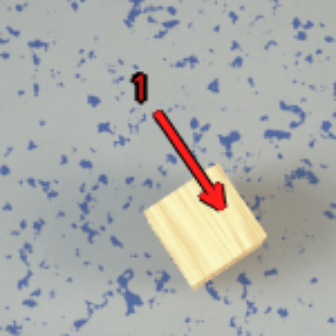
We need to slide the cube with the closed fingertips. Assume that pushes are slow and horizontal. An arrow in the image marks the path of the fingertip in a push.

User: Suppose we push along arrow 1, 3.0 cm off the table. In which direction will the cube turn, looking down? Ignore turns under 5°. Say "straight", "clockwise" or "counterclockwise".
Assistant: clockwise
